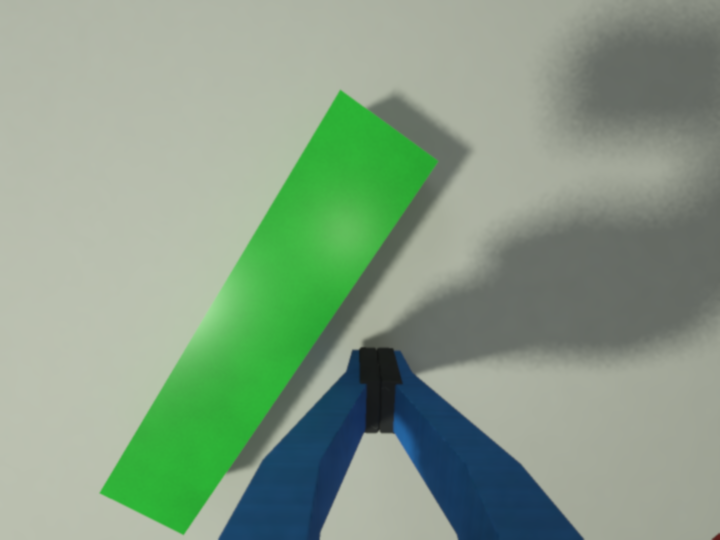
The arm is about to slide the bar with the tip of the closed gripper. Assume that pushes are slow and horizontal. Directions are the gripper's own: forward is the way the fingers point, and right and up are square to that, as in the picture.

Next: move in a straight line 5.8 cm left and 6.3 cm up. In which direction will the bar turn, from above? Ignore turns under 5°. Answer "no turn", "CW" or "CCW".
CCW

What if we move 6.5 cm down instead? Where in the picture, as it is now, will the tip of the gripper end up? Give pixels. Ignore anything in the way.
(371, 485)

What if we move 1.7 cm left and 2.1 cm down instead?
(339, 408)

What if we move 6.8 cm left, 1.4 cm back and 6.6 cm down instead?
(225, 514)

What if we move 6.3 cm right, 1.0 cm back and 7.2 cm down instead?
(500, 518)
